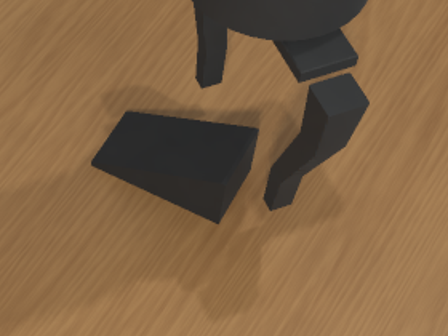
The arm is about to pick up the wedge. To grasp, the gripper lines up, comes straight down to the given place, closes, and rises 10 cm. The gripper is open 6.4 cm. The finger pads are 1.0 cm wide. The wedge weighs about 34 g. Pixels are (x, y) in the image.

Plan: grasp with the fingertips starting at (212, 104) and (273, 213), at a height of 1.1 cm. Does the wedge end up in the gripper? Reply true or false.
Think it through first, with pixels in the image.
Way in: clear.
The fingers overlap it by 2.0 cm from their tips.
They meet a corner or a slope.
That's too steep for friction to hold.
Answer: false
